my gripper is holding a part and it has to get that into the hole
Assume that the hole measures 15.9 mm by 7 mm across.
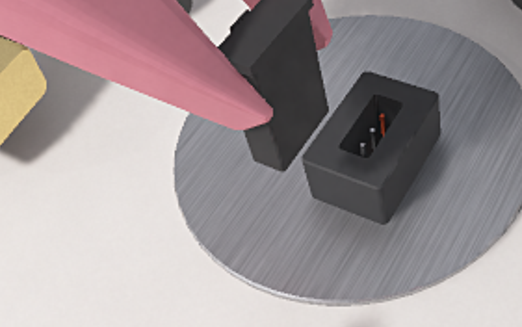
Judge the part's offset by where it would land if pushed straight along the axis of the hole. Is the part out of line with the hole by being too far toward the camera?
Yes
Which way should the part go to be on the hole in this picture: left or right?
right
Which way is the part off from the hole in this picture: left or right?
left
